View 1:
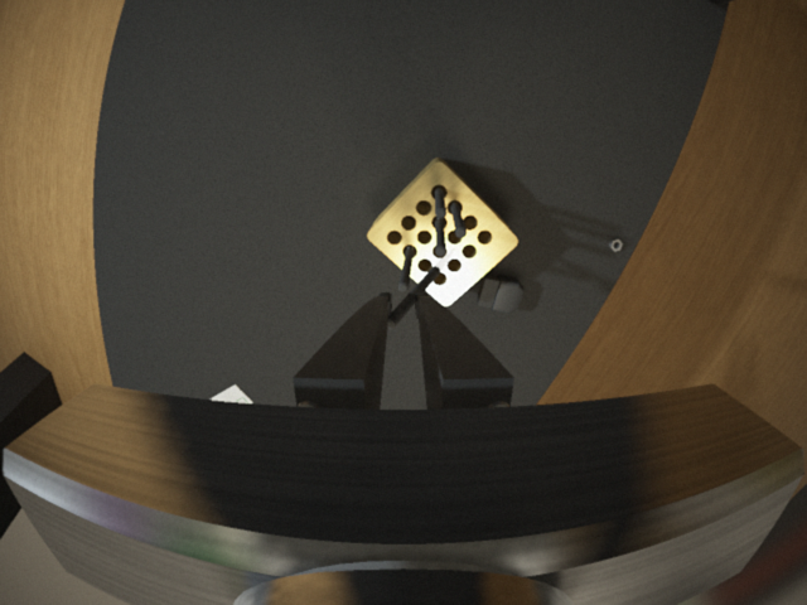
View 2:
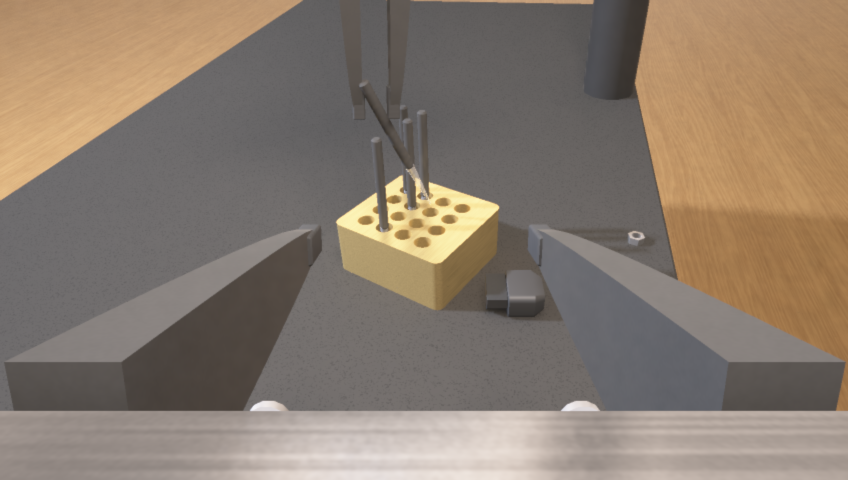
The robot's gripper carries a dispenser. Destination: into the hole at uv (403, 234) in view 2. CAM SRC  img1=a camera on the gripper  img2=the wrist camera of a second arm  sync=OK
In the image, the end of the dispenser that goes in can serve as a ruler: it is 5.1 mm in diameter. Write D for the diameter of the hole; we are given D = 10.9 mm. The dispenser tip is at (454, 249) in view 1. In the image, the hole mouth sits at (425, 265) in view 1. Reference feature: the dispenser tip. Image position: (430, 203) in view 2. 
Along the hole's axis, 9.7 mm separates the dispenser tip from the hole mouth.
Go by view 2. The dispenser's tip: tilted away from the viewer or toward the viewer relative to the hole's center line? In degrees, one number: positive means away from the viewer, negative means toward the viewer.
9
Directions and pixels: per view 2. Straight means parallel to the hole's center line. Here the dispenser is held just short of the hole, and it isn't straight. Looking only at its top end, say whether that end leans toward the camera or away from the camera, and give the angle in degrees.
Toward the camera, 9°
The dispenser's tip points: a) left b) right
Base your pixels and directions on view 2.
b
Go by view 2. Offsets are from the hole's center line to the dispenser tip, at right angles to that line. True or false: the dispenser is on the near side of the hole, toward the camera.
False
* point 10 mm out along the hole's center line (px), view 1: (424, 270)
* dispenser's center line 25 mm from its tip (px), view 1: (440, 264)
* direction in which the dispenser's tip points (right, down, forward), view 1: [0.44, -0.50, 0.74]
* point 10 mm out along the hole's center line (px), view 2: (402, 220)
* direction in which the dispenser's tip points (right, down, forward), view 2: [0.39, 0.65, 0.66]
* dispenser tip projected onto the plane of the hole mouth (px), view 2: (430, 216)
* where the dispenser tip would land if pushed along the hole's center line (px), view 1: (453, 244)
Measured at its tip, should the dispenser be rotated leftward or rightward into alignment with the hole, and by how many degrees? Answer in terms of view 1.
Leftward, 22°
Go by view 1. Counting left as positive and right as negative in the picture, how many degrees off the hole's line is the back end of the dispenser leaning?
22°
